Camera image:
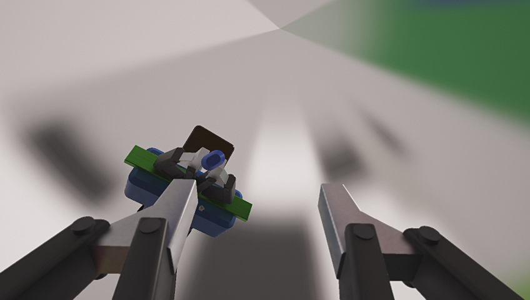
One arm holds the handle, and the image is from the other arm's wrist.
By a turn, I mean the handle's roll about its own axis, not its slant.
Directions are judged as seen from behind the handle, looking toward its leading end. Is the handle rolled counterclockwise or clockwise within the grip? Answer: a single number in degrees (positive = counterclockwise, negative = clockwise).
+31
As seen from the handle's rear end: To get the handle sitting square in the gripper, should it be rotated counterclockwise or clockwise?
clockwise
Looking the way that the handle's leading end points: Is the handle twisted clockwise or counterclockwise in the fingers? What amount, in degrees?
counterclockwise, 31°
